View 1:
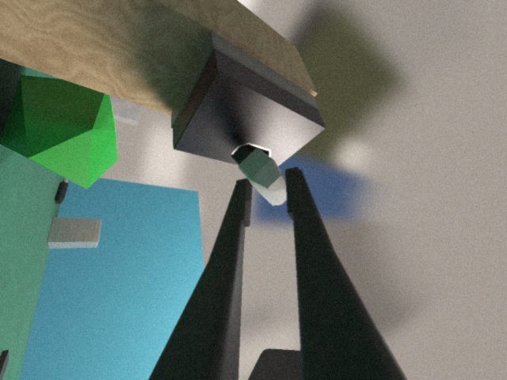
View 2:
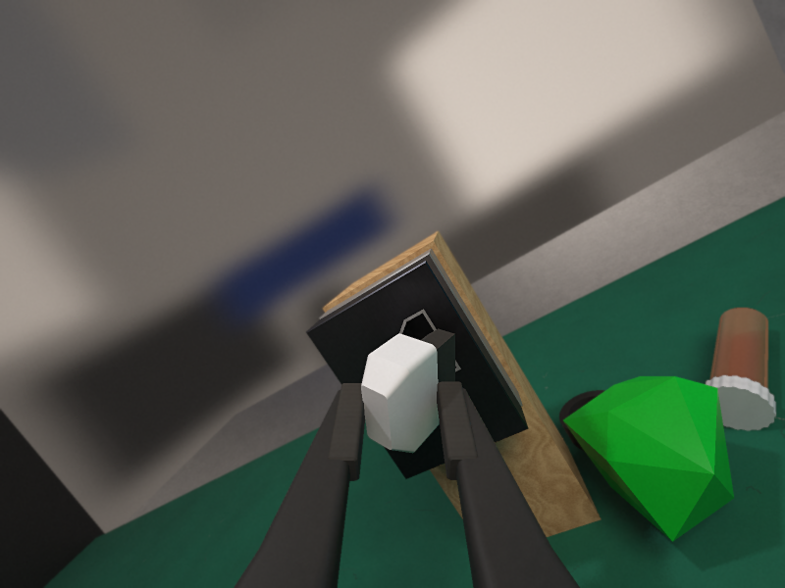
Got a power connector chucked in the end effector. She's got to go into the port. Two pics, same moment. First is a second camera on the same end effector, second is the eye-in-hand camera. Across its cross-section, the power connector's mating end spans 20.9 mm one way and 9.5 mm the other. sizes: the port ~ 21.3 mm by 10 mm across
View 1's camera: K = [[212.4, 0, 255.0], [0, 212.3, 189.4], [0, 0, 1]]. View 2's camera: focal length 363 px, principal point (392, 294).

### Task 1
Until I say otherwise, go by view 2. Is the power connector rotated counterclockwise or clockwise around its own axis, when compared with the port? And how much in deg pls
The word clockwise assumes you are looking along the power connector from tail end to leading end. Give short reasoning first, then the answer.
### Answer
Across its leading end, its midline runs from (429, 354) to (455, 363)
Matched to the port, that would run from (431, 361) to (453, 355)
So it's rolled about 32° clockwise
So: Clockwise, 32°
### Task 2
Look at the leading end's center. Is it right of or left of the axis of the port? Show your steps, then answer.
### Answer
Leading end at (442, 358), port at (426, 347)
Gap along the axis ≈ 4.7 mm
Pushed straight in, it lands at (442, 352)
Its miss has a component of 16.5 px right
Scale that way ≈ 3.14 px/mm
Offset = 16.5 / 3.14 = 5.3 mm
So: Right
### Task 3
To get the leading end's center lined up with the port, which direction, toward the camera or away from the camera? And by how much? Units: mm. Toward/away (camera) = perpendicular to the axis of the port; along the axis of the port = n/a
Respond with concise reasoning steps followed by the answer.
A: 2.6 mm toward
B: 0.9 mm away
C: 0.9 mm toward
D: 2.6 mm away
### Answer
View 2: leading end at (442, 358), port at (426, 347)
View 1: leading end at (246, 161), port at (254, 152)
Let g be the gap along the axis, d the offset away from view 2's camera, and s the offset to the right in view 2
s ≈ 5.2 mm
In view 2 it looks 2.4 mm out along the axis: 0.39 g + 0.92 d - 0.05 s = 2.4
In view 1 it looks 3.7 mm out along the axis: 0.81 g - 0.58 d + 0.08 s = 3.7
Solving: g = 4.7 mm, d = 0.9 mm
So: C
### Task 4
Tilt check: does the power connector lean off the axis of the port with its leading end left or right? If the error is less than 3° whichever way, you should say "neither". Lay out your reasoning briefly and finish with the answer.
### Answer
Leading end at (442, 358)
30 mm back along its center line: (378, 416)
If it were straight, that would be at (437, 413)
The difference has a component of 59.6 px left
At about 4.18 px/mm, that's 59.6 / 4.18 = 14.3 mm
Its tail end leans asin(14.3 / 30) = 28° that way, so its leading end points right
So: Right
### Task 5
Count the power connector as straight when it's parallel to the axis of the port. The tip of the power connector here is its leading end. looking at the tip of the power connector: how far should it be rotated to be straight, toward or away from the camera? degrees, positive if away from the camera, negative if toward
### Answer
+14°
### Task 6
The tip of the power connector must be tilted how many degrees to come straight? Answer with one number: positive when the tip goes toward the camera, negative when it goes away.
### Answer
-14°
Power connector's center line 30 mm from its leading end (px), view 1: (279, 190)
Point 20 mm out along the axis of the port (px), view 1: (260, 183)
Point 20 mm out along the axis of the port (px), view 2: (421, 376)
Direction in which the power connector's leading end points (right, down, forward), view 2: [0.62, -0.35, 0.70]
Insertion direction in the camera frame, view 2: [0.16, -0.25, 0.96]
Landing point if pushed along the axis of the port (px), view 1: (244, 154)
